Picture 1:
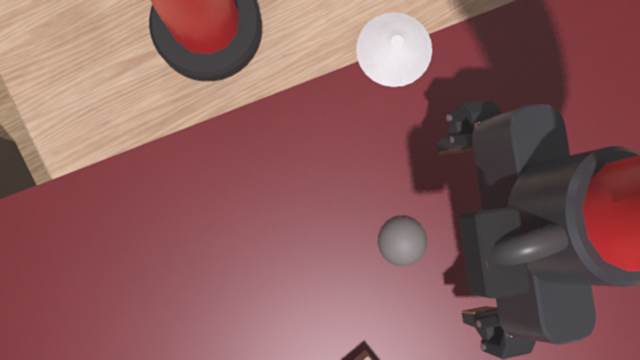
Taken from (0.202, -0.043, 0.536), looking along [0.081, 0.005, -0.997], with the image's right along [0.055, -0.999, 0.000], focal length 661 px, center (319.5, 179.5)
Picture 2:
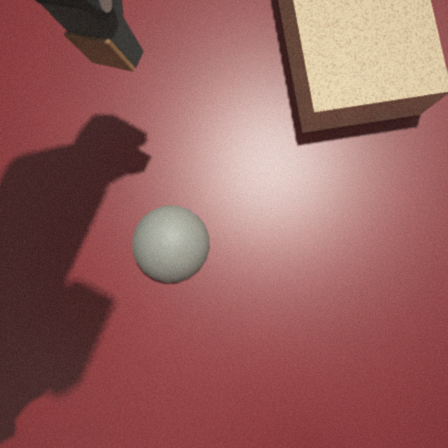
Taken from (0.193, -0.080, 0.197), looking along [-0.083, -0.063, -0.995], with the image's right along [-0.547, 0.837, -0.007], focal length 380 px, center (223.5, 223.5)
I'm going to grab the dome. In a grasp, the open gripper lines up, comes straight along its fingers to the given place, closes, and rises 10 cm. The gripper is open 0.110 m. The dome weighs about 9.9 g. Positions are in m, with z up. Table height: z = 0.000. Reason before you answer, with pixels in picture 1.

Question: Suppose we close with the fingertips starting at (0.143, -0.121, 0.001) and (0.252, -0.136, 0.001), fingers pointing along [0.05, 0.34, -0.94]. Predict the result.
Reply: Open fingertips: (413, 312) and (437, 177)
Their height above the table: 0.001 m
Way in: a finger hits the table at (449, 177).
Answer: A finger hits the table on the way in.
